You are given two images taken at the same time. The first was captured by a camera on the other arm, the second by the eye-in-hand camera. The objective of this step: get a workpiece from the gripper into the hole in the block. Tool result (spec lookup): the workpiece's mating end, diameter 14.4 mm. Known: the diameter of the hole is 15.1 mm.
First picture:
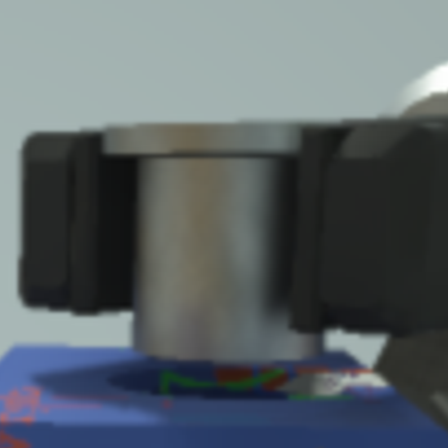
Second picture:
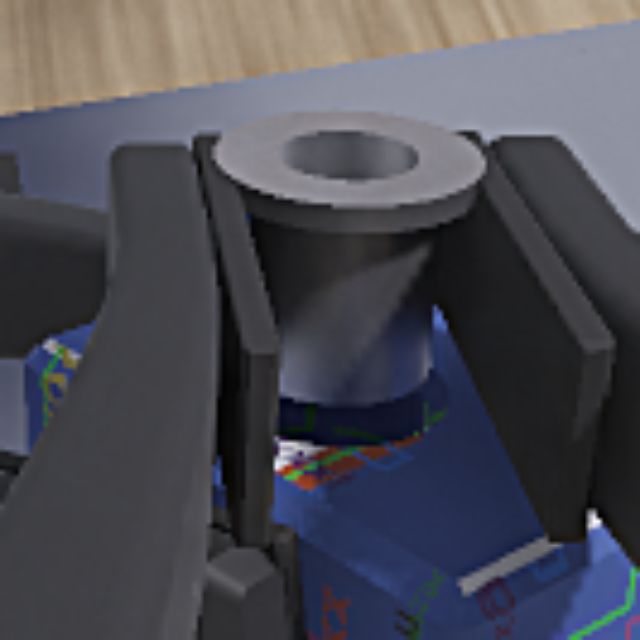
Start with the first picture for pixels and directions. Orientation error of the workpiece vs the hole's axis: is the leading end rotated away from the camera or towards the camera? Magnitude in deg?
0°
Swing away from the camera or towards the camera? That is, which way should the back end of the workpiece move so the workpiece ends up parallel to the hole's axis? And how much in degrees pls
0°
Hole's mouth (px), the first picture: (225, 382)
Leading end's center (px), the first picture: (226, 350)
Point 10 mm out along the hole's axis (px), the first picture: (231, 251)
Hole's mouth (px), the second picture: (331, 388)
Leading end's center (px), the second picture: (333, 359)
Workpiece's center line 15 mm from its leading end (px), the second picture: (346, 177)
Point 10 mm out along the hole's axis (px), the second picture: (339, 271)
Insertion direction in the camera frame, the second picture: [0.02, 0.89, 0.45]
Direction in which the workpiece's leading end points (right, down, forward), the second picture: [0.02, 0.89, 0.45]
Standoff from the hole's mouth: 0.3 cm
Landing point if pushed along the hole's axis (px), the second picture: (331, 388)
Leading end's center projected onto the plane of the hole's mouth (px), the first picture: (225, 382)
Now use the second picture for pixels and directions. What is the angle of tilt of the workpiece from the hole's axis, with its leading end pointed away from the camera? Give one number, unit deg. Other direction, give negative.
0
